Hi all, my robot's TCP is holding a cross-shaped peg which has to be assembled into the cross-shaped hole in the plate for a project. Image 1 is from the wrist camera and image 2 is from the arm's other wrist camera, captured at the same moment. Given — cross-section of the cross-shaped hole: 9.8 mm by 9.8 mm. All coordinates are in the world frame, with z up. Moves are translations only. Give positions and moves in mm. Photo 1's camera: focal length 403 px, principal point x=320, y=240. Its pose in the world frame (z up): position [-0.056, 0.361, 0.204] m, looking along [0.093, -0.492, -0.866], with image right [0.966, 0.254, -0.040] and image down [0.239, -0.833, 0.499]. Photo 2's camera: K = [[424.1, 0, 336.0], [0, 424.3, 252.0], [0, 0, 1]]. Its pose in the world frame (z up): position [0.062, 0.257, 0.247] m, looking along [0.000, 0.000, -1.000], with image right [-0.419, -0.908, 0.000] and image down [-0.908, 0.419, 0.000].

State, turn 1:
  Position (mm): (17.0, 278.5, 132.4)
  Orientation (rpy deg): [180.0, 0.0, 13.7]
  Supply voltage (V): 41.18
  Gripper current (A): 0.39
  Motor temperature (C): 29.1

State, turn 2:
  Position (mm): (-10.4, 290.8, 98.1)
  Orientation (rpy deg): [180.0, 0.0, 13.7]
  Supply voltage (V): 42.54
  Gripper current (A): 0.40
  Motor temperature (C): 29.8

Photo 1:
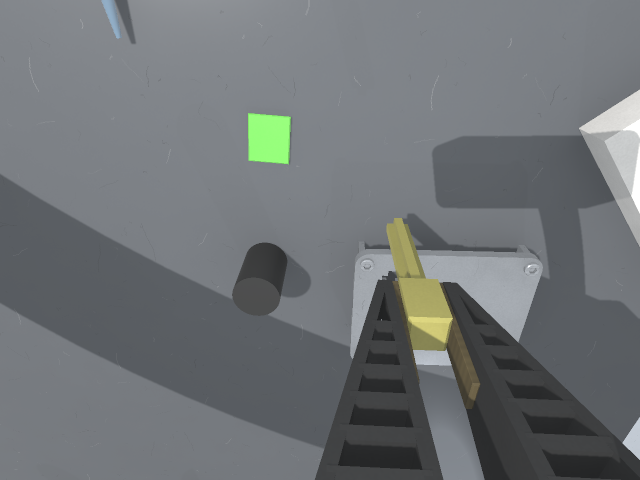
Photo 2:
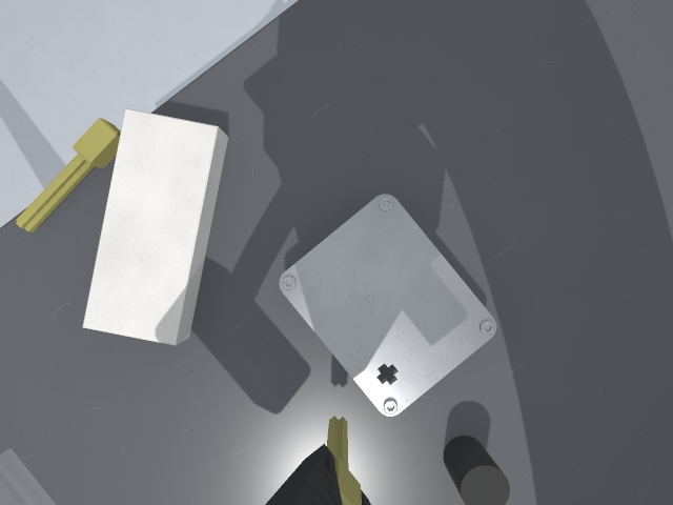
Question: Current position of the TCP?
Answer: (-10.4, 290.8, 98.1)
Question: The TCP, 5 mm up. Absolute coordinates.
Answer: (-10.4, 290.8, 103.1)
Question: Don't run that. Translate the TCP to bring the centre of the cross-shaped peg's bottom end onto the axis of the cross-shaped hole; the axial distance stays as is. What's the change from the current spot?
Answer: (9.7, -30.4, 0.0)
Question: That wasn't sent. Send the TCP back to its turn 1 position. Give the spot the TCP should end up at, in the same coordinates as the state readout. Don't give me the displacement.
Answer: (17.0, 278.5, 132.4)
